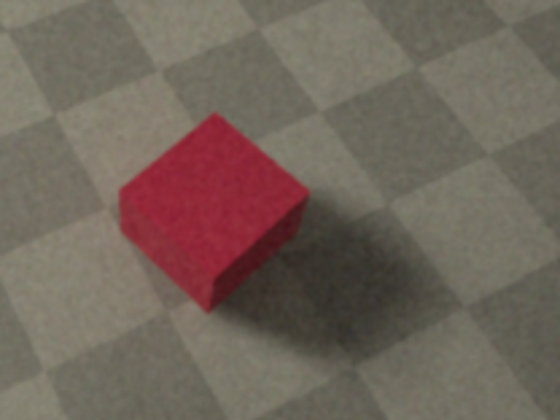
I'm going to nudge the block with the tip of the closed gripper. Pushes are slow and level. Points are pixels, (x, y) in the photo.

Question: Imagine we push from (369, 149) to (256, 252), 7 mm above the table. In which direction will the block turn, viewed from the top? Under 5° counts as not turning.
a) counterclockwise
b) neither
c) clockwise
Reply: c
